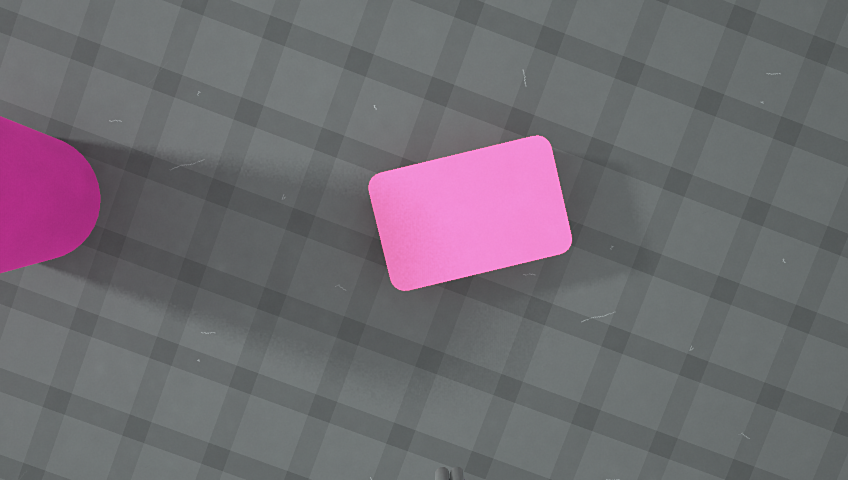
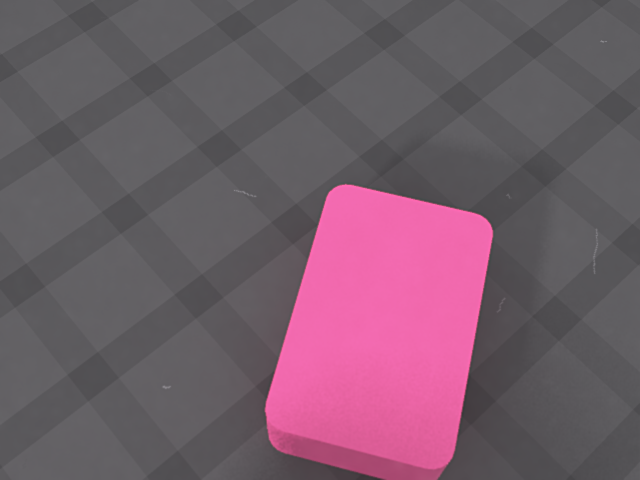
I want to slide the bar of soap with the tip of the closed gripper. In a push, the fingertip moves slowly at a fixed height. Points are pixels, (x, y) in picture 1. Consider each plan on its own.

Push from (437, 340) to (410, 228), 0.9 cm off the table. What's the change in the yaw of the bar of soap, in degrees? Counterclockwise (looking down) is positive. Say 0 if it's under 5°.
-28

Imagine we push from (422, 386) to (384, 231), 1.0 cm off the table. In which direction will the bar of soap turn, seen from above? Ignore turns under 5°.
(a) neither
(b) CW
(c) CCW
b

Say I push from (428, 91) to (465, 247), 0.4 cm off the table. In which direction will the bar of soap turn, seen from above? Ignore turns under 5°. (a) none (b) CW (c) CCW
c
